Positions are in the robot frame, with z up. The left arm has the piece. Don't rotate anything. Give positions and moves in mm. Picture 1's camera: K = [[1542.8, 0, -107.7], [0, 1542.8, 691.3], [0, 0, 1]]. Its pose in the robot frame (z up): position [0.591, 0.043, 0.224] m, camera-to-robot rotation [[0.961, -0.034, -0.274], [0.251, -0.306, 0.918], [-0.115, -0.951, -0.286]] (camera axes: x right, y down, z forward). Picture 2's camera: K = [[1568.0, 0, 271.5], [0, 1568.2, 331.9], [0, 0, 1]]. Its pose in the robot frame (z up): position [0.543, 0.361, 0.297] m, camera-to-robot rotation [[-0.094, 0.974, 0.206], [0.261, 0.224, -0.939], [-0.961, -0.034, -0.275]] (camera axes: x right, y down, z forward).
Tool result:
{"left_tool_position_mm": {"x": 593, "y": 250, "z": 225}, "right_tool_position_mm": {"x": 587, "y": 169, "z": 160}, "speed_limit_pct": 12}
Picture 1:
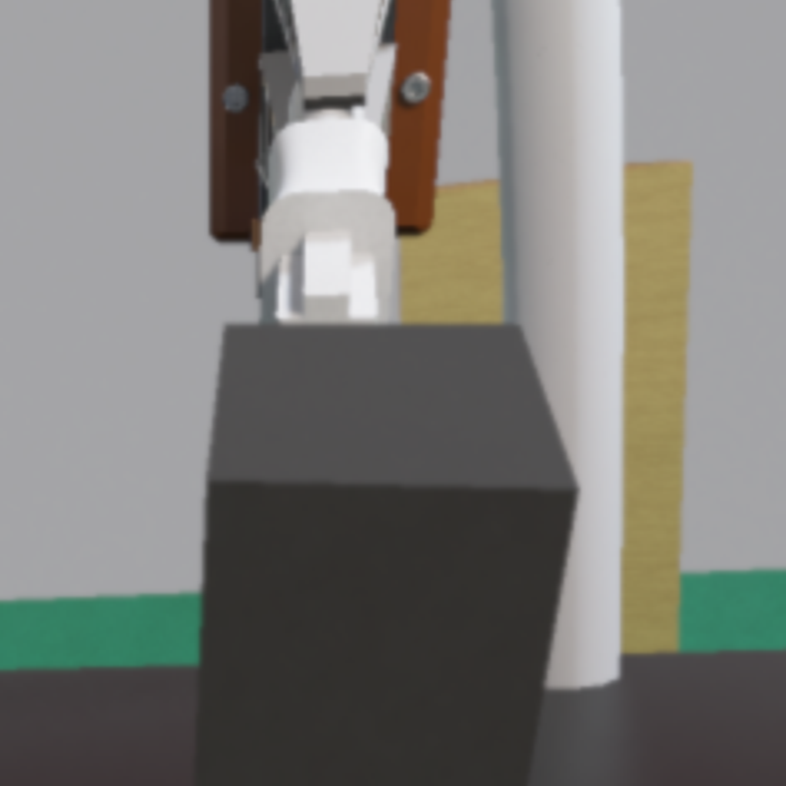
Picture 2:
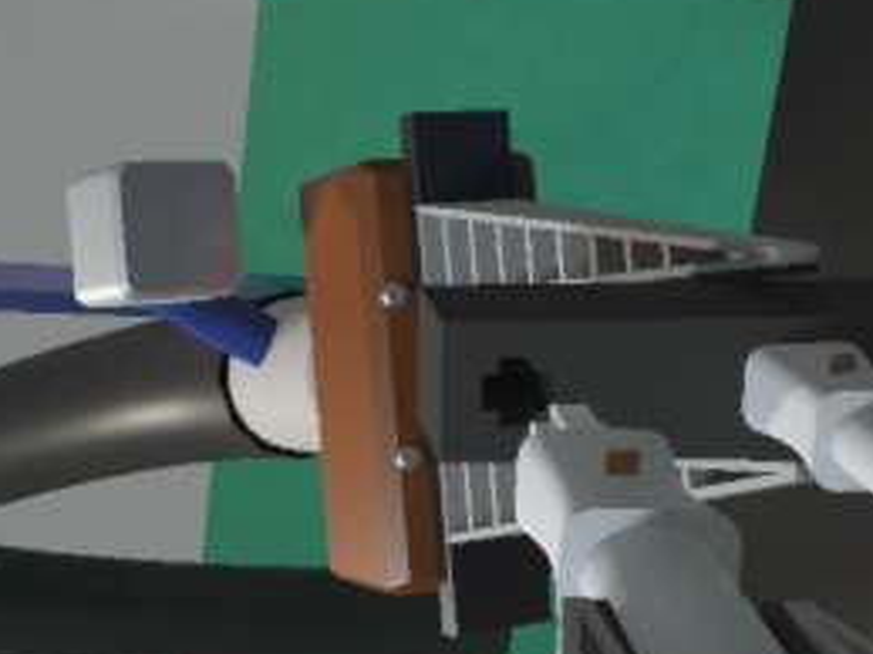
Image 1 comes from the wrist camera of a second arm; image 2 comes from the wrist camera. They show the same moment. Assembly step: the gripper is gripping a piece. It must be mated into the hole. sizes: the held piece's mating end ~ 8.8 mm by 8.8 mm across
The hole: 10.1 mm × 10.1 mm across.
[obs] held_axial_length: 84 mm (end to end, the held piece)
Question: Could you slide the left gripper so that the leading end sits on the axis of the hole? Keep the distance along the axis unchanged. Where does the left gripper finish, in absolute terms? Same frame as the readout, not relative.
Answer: {"x": 595, "y": 250, "z": 225}
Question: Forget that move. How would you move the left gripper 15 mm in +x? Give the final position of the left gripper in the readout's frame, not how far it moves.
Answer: {"x": 608, "y": 250, "z": 225}
